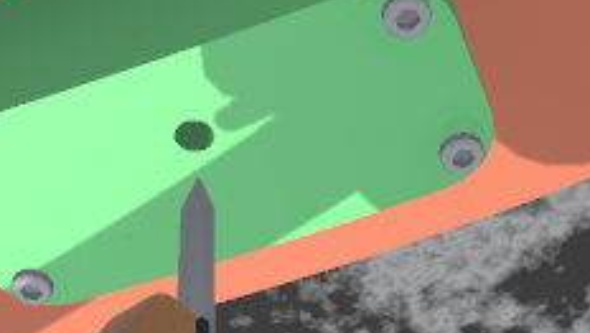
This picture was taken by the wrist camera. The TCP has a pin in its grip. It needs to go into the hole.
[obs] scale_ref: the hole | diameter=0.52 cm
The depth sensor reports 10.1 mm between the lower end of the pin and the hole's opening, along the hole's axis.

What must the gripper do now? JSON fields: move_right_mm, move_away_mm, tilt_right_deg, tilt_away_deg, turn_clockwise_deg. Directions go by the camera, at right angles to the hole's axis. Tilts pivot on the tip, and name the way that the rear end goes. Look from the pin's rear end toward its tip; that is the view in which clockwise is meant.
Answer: {"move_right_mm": -0.7, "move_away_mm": 0.7, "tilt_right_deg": 0, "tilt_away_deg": 0, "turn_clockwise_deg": 0}
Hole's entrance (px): [194, 136]
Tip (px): [198, 180]
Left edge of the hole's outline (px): [174, 135]
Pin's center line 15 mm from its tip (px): [196, 262]
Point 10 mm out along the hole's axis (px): [192, 183]
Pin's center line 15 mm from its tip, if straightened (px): [196, 262]
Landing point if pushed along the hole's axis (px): [199, 131]
